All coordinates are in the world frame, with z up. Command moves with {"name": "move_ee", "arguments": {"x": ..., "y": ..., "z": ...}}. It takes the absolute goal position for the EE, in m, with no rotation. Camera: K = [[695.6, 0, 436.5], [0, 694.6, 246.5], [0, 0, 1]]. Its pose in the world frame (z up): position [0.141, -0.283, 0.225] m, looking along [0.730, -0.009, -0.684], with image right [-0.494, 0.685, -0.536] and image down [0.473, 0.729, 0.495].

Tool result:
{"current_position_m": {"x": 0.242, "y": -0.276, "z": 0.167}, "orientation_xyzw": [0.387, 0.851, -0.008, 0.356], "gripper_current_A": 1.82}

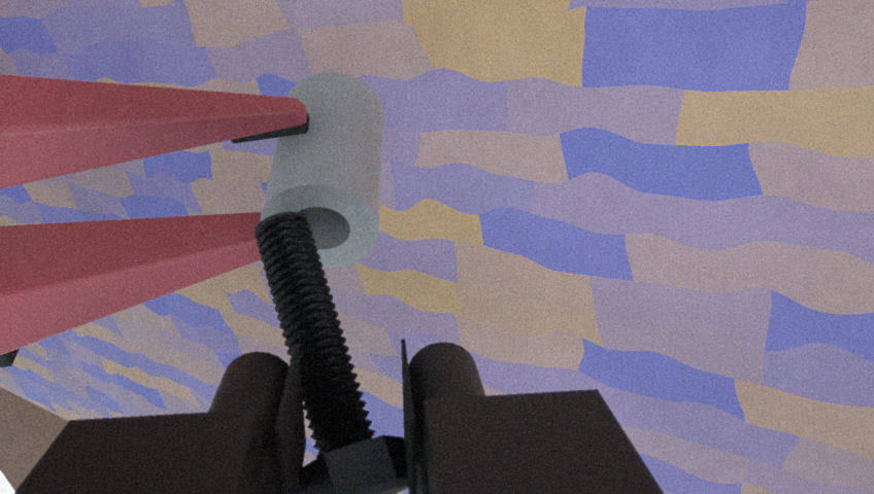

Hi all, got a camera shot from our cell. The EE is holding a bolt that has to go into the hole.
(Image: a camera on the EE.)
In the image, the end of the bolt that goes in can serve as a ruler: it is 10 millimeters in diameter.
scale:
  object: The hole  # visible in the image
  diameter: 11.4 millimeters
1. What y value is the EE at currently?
-0.276
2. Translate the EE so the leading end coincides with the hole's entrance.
{"name": "move_ee", "arguments": {"x": 0.245, "y": -0.272, "z": 0.159}}
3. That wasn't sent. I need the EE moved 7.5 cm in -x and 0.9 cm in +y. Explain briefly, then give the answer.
Now at {"x": 0.242, "y": -0.276, "z": 0.167}
Move by {"x": -0.075, "y": 0.009, "z": 0.000}
x: 0.242 - 0.075 = 0.167
y: -0.276 + 0.009 = -0.267
z: 0.167 + 0.000 = 0.167
Final answer: {"name": "move_ee", "arguments": {"x": 0.167, "y": -0.267, "z": 0.167}}
